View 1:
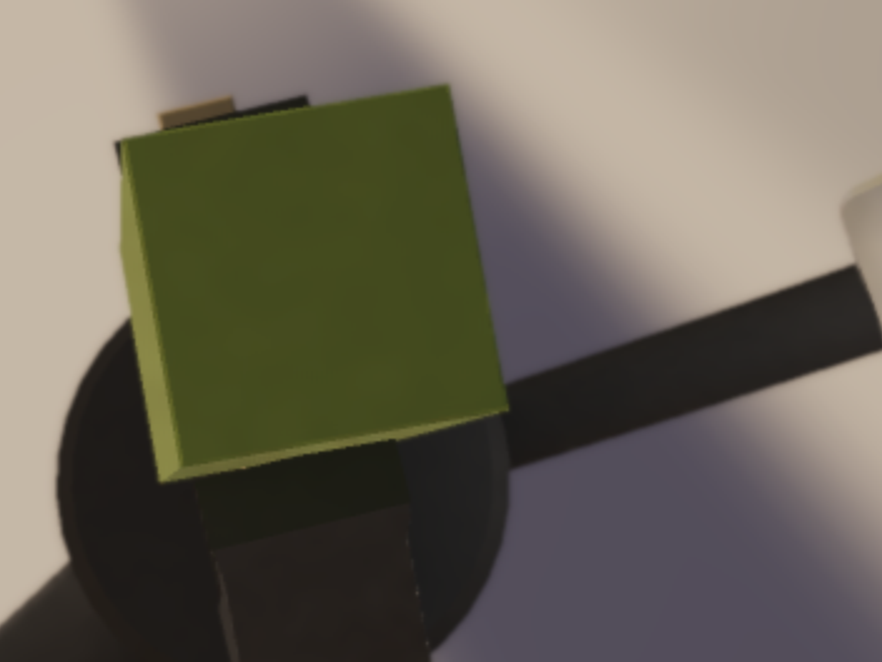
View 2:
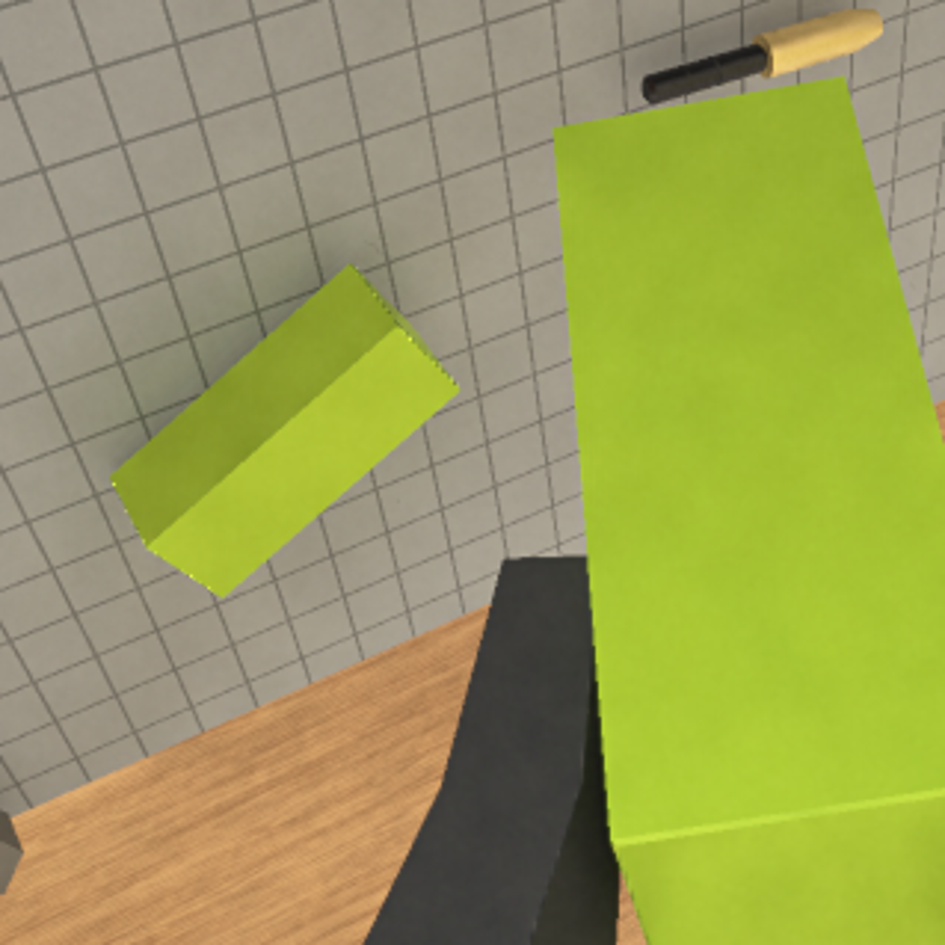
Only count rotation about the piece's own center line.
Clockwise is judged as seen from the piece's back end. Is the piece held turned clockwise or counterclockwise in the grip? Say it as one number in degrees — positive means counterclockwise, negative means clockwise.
3.2
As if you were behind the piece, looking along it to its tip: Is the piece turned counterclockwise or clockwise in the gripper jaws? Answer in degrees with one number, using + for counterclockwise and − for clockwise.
3.2
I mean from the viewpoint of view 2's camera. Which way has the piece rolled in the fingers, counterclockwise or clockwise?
counterclockwise
